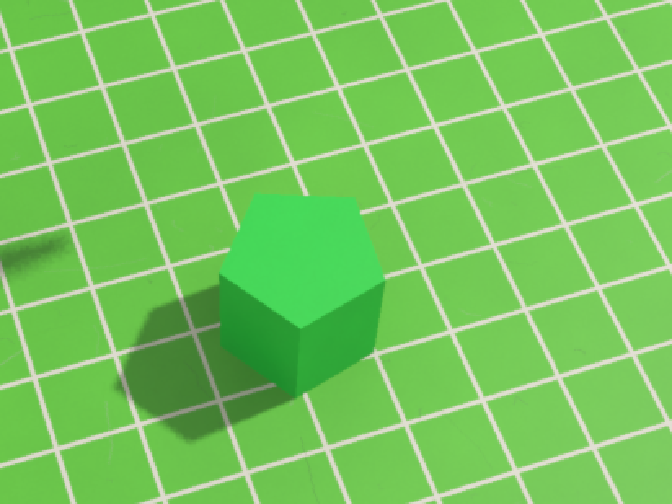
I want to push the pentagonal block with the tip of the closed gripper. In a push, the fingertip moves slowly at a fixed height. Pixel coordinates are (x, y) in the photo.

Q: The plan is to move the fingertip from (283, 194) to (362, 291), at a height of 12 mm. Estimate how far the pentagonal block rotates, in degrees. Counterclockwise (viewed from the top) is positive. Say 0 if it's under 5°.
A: -40
